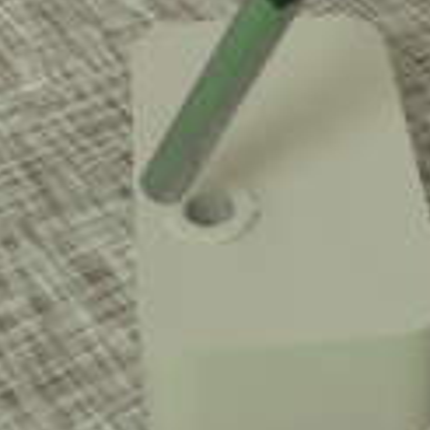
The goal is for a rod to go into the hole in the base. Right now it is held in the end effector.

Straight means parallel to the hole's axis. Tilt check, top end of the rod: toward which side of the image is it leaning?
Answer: Right

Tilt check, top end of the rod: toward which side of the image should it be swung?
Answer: Left

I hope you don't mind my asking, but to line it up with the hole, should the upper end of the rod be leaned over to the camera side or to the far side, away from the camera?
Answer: Far side

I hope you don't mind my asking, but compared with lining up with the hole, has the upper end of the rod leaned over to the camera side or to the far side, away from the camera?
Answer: Camera side

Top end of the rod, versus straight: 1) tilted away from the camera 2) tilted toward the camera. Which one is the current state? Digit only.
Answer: 2

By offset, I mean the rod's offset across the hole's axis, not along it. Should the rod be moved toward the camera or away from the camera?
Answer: away from the camera

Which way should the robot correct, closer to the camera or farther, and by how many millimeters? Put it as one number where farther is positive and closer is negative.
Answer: +8 mm

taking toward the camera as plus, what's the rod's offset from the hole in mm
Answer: +8 mm

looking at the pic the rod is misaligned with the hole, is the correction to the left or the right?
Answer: to the right

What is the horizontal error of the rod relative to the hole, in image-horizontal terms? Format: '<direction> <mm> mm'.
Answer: left 8 mm

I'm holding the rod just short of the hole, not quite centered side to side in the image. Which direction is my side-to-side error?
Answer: Leftward.
